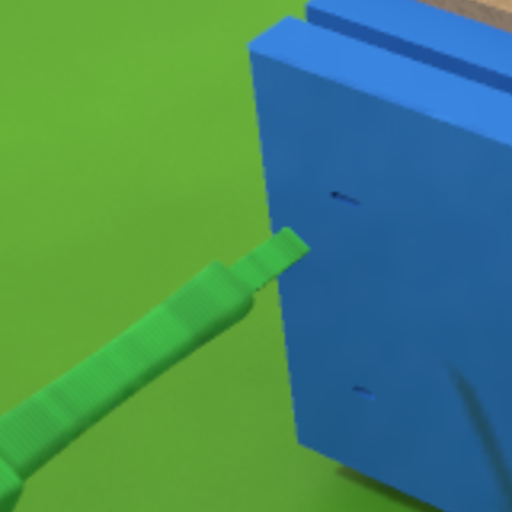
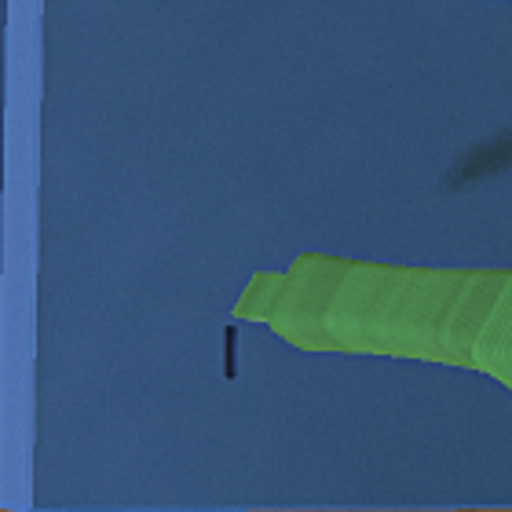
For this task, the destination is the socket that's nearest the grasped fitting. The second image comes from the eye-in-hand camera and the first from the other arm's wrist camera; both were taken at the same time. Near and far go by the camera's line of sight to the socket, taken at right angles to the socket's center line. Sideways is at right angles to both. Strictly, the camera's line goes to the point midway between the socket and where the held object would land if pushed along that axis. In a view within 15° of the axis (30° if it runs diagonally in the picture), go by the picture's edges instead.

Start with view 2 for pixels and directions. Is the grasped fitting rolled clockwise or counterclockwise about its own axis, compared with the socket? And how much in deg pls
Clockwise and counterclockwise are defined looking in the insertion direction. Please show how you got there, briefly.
Across its leading end, its midline runs from x=234, y=316 to x=259, y=272
Matched to the socket, that would run from x=246, y=320 to x=248, y=268
So it's rolled about 31° clockwise
=> clockwise, 31°
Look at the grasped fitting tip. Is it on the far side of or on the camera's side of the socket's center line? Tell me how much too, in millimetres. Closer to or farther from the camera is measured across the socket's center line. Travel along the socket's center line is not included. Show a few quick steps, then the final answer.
View 2: leading end at x=247, y=294, socket at x=231, y=351
View 1: leading end at x=298, y=238, socket at x=345, y=199
Let g be the gap along the axis, d the offset away from view 2's camera, and s the offset downward in view 2
s ≈ -4.0 mm
In view 2 it looks 1.0 mm out along the axis: 0.4 g + 0.91 d + 0.03 s = 1.0
In view 1 it looks 6.1 mm out along the axis: 0.8 g + 0.44 d + 0.42 s = 6.1
Solving: g = 11.9 mm, d = -4.0 mm
=> camera's side, 4.0 mm
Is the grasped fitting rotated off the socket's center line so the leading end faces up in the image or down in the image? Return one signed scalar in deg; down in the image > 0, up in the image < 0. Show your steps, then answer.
Leading end at x=247, y=294
30 mm back along its center line: x=465, y=318
If it were straight, that would be at x=464, y=288
The difference has a component of 29.8 px down in the image
At about 17.74 px/mm, that's 29.8 / 17.74 = 1.7 mm
Its back end leans asin(1.7 / 30) = 3° that way, so its leading end points up in the image
=> -3
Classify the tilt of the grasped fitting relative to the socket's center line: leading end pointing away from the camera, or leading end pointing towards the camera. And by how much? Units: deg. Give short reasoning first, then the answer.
Leading end at x=247, y=294
30 mm back along its center line: x=465, y=318
If it were straight, that would be at x=464, y=288
The difference has a component of 1.1 px away from the camera
At about 15.6 px/mm, that's 1.1 / 15.6 = 0.1 mm
Its back end leans asin(0.1 / 30) = 0° that way
=> 0°
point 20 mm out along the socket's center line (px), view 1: x=219, y=301
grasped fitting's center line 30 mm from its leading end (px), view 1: x=71, y=405
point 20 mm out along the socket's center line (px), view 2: x=354, y=354
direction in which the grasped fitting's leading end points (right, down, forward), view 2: [-0.38, -0.02, 0.93]
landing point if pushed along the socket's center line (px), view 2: x=178, y=296
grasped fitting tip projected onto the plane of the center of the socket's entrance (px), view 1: x=372, y=179
